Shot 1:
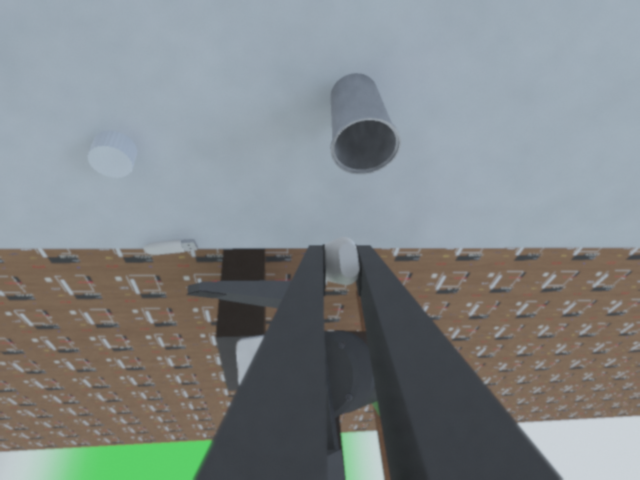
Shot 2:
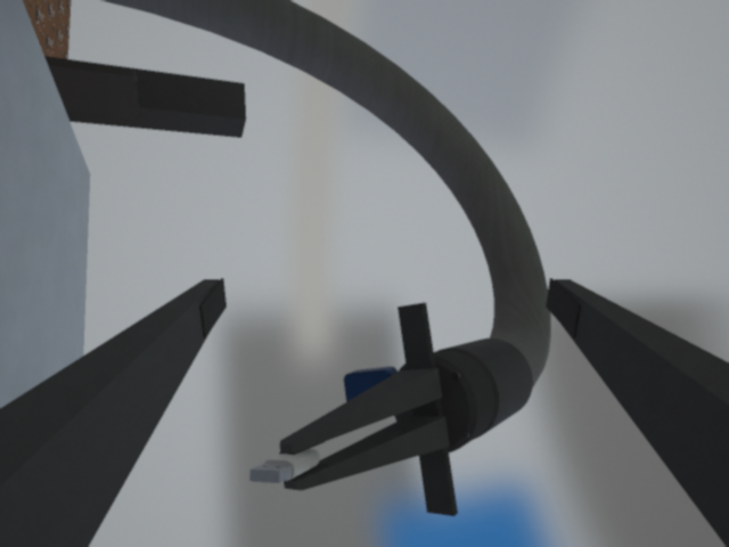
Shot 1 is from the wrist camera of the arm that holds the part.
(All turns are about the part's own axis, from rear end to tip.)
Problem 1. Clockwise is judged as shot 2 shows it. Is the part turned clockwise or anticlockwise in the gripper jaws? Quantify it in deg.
6° clockwise

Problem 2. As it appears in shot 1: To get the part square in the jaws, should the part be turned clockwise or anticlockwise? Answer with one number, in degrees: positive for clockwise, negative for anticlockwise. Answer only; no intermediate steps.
6

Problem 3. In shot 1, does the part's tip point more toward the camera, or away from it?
Away

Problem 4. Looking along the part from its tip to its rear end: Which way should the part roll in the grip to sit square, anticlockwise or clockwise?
Anticlockwise
